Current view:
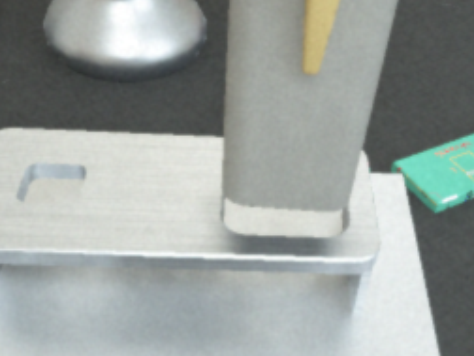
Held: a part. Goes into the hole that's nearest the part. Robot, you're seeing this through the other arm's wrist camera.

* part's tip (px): x=285, y=169
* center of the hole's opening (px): x=285, y=192
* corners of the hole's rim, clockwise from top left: x=226, y=152, x=340, y=157, x=349, y=235, x=222, y=231
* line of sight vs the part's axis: 52°
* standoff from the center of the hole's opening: 10.3 mm
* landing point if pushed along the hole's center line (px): x=283, y=195

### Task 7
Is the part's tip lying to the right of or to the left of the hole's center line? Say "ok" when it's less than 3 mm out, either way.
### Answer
ok

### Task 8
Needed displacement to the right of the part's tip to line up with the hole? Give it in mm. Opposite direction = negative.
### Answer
0.5

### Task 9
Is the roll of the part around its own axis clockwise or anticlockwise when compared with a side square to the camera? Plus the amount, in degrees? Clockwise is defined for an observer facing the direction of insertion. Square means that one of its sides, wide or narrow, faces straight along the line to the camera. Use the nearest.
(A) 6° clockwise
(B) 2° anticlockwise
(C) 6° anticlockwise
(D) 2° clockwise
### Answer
C

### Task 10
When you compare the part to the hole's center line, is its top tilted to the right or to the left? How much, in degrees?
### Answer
3° right

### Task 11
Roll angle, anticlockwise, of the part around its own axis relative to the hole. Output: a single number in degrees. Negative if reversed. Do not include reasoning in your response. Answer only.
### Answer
0

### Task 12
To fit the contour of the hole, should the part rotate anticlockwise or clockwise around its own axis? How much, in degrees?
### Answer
0°
